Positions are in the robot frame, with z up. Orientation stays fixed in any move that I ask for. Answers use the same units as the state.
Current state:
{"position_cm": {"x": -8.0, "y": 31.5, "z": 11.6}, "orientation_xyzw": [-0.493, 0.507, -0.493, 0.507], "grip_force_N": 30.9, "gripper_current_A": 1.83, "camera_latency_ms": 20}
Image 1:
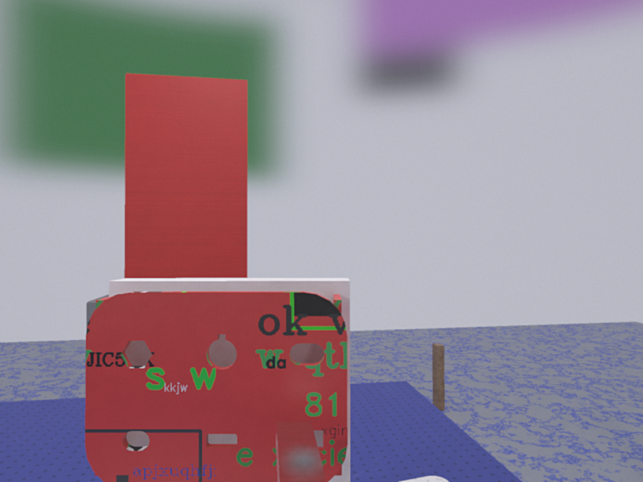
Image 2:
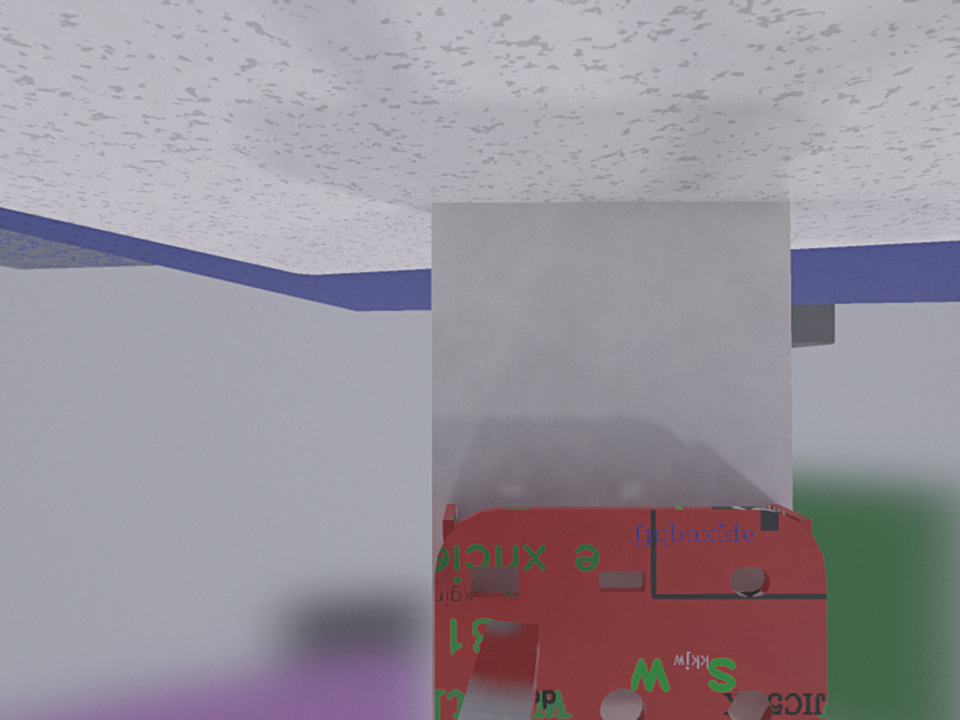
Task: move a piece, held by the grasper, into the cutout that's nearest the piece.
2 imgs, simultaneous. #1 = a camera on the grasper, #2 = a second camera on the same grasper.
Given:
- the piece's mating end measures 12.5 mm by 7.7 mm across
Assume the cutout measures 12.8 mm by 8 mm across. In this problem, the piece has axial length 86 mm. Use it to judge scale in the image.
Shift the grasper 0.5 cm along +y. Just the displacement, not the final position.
{"x": 0.0, "y": 0.5, "z": 0.0}
